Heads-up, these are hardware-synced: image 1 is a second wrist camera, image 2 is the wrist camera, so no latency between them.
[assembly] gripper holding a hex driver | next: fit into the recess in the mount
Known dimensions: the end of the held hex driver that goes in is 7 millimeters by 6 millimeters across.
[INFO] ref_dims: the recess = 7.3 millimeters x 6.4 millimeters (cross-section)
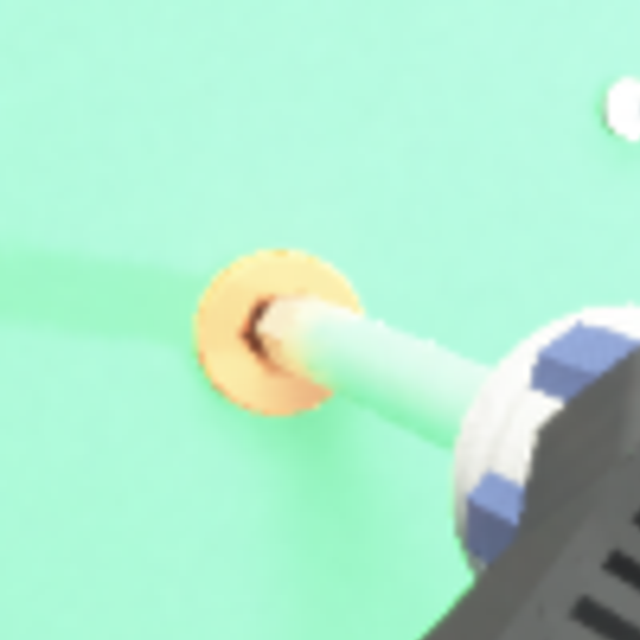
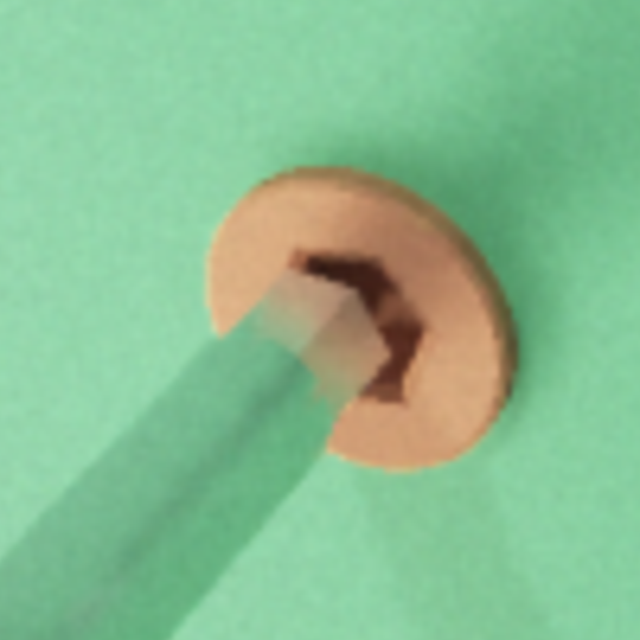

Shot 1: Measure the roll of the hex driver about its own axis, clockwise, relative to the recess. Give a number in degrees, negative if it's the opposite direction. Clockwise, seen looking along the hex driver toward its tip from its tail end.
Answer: +10
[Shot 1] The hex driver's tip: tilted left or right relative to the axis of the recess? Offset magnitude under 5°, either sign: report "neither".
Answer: neither
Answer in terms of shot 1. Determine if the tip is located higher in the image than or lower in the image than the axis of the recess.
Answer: higher
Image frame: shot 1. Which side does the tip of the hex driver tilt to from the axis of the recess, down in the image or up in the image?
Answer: down
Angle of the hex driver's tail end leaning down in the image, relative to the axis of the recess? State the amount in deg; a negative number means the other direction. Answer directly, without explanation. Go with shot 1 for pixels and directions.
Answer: -3
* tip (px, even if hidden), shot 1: (292, 328)
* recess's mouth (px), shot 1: (283, 335)
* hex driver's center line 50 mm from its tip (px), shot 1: (457, 404)
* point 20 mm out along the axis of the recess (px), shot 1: (337, 373)
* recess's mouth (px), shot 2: (351, 325)
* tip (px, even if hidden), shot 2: (323, 331)
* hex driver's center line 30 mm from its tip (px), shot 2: (116, 563)
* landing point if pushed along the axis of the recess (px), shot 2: (331, 321)
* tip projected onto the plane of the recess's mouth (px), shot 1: (288, 326)
